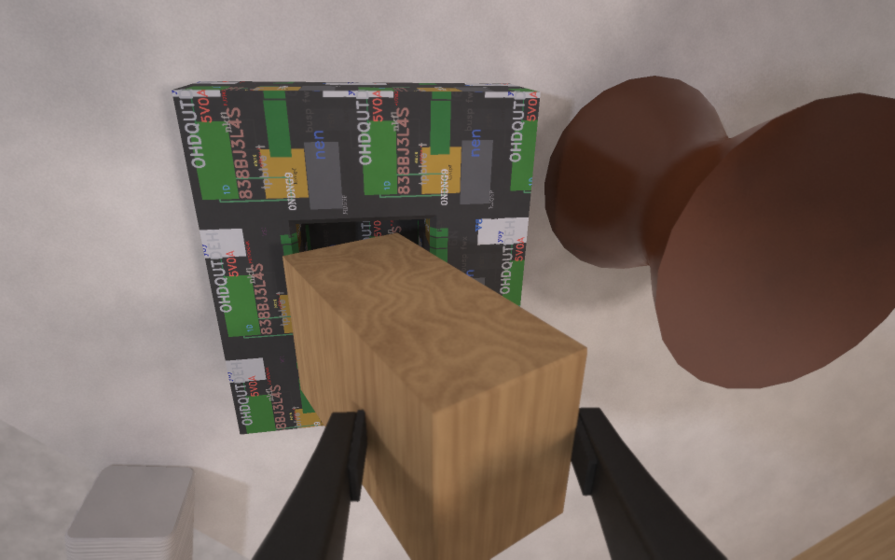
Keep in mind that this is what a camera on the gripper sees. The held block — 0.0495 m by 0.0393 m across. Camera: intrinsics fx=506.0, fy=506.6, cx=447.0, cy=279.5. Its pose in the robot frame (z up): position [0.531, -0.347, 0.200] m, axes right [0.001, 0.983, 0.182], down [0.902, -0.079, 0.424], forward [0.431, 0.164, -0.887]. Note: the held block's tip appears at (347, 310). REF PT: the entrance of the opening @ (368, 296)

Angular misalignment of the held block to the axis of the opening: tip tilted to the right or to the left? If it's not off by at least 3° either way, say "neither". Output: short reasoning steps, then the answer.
Tip at (347, 310)
50 mm back along its center line: (423, 385)
If it were straight, that would be at (349, 403)
The difference has a component of 75.2 px to the right
At about 3.83 px/mm, that's 75.2 / 3.83 = 19.6 mm
Its rear end leans asin(19.6 / 50) = 23° that way, so its tip points to the left
So: left
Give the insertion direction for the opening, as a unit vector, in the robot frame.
[0.00, 0.00, -1.00]
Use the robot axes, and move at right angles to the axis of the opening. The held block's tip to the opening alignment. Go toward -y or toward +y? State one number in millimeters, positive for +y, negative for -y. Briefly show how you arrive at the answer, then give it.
Move to the right ≈ 7.4 mm, along [0.03, 1.00, 0.00]
Move away from the viewer ≈ -0.2 mm, along [1.00, -0.03, 0.00]
y: 7.4 × 1.0 + -0.2 × -0.03 = 7.4 mm
So: 7.4
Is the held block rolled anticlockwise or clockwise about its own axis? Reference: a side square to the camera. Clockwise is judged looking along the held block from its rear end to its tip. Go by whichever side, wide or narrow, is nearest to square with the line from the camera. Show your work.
Across its tip, its midline runs from (293, 325) to (396, 296)
Square to the camera, that would run from (307, 349) to (387, 272)
So it's rolled about 34° clockwise
So: clockwise
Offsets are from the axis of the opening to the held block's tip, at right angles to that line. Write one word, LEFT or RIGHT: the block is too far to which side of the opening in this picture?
LEFT
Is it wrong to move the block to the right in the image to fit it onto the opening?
No
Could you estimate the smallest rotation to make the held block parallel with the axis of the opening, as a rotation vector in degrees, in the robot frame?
[23, 0, 0]
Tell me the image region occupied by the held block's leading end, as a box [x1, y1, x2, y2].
[284, 234, 398, 385]
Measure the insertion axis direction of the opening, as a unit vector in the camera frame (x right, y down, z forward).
[-0.18, -0.42, 0.89]
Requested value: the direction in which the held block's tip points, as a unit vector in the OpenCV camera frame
[-0.55, -0.36, 0.75]
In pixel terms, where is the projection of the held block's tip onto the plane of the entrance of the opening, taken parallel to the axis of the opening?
(347, 297)
